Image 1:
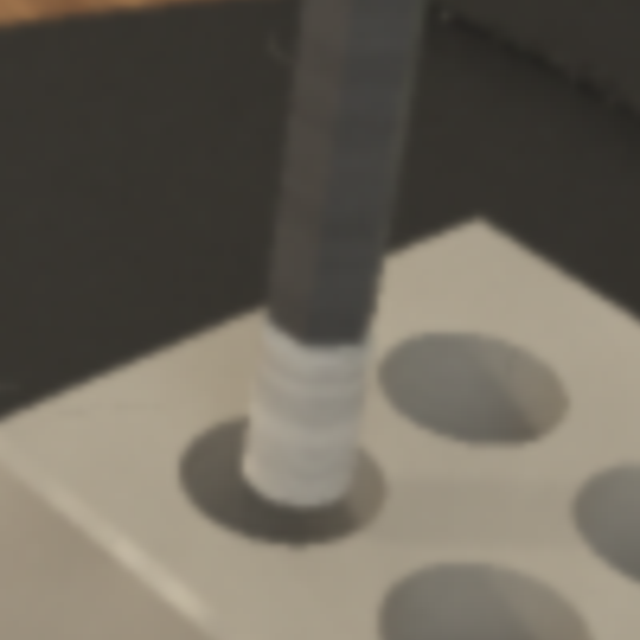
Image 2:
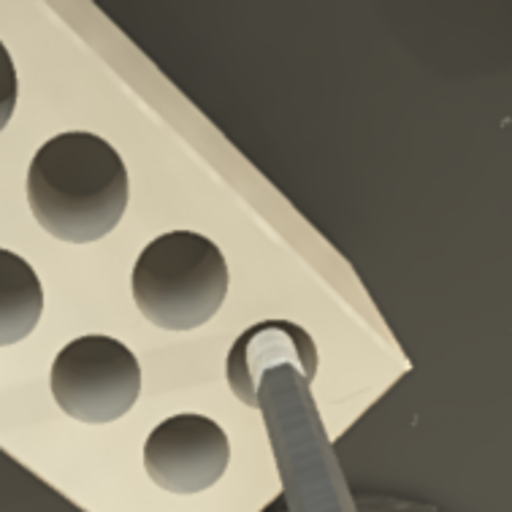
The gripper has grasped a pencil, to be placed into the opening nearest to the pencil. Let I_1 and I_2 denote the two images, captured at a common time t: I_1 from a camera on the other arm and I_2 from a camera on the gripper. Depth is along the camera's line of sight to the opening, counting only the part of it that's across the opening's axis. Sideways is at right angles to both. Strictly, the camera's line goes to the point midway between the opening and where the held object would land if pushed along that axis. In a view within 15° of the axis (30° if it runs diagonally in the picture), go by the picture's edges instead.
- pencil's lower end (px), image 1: [295, 482]
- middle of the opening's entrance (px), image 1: [282, 478]
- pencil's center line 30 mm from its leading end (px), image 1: [352, 94]
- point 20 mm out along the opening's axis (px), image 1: [315, 236]
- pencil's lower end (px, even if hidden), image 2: [269, 350]
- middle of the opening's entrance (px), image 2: [271, 365]
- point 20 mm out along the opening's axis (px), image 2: [289, 419]
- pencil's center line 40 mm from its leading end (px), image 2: [308, 470]
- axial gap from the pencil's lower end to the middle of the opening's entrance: 2.4 mm
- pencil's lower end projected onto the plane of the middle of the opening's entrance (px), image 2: [267, 345]
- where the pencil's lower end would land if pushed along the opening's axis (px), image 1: [291, 509]
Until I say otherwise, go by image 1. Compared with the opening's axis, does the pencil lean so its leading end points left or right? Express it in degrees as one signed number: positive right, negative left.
0
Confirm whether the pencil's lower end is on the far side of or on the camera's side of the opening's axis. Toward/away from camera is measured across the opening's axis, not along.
camera's side
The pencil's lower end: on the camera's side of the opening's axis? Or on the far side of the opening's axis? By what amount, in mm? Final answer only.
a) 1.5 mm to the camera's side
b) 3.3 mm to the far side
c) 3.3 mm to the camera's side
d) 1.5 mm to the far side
c
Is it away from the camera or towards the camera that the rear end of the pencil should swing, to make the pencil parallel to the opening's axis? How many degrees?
0 degrees
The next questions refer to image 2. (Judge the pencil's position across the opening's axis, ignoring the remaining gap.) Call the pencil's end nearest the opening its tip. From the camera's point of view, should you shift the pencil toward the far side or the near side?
The far side
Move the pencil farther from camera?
Yes
